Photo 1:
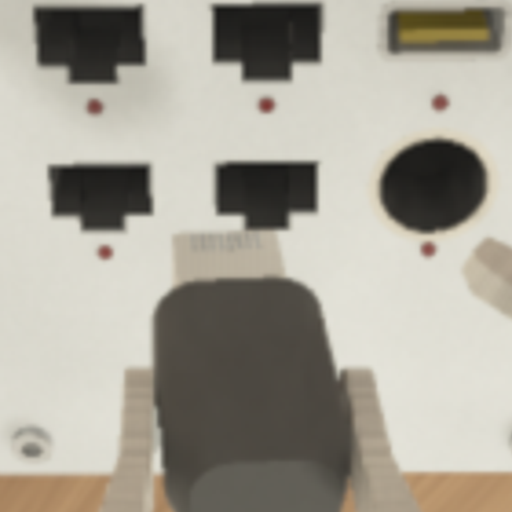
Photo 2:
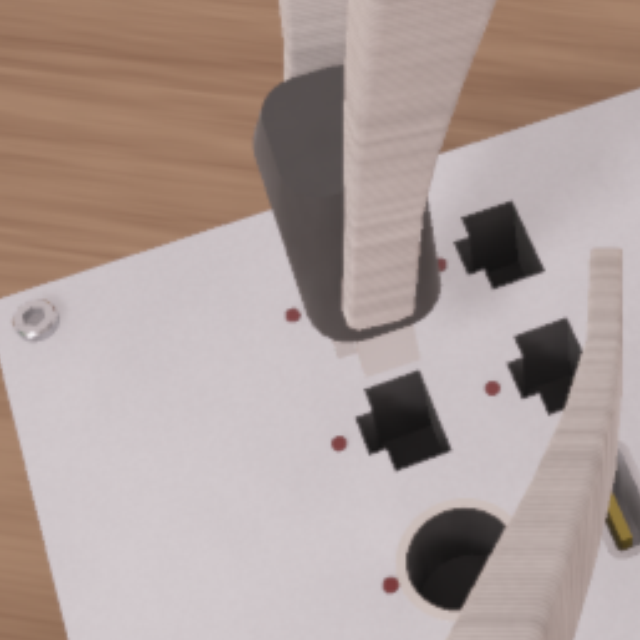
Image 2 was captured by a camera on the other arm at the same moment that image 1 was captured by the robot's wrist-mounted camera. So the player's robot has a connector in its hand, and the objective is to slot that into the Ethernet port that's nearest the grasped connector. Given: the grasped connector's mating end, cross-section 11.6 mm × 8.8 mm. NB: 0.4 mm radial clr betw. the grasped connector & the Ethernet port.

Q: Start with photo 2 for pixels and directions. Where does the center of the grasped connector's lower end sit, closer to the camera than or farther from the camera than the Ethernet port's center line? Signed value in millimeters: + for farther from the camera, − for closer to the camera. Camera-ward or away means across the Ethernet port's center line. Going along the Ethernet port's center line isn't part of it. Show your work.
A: Photo 2: leading end at (378, 327), Ethernet port at (407, 419)
Photo 1: leading end at (223, 255), Ethernet port at (266, 188)
Let g be the gap along the axis, d the offset away from photo 2's camera, and s the offset to the right in photo 2
s ≈ -0.7 mm
In photo 2 it looks 11.3 mm out along the axis: 0.48 g + 0.88 d = 11.3
In photo 1 it looks 7.2 mm out along the axis: 0.5 g - 0.12 d - 0.86 s = 7.2
Solving: g = 14.4 mm, d = 5.0 mm
Final answer: 5.0
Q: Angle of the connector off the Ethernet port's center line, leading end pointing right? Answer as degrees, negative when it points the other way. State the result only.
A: 0
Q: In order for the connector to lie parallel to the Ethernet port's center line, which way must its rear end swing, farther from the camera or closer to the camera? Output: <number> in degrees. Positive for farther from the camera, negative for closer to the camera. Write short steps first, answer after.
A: Leading end at (378, 327)
30 mm back along its center line: (346, 196)
If it were straight, that would be at (339, 173)
The difference has a component of 23.0 px closer to the camera
At about 7.99 px/mm, that's 23.0 / 7.99 = 2.9 mm
Its rear end leans asin(2.9 / 30) = 6° that way, so its leading end points farther from the camera
Final answer: 6
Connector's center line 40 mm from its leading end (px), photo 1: (262, 493)
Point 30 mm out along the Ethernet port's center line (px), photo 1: (270, 335)
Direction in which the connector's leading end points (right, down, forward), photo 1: [-0.07, -0.62, 0.78]
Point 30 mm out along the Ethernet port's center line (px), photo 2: (375, 288)
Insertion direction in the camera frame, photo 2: [0.00, 0.54, 0.84]
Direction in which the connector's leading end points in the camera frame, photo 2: [-0.03, 0.46, 0.89]
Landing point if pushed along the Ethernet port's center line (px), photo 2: (393, 386)
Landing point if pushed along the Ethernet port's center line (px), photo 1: (223, 190)
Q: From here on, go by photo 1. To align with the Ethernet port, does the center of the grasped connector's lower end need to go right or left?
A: Right
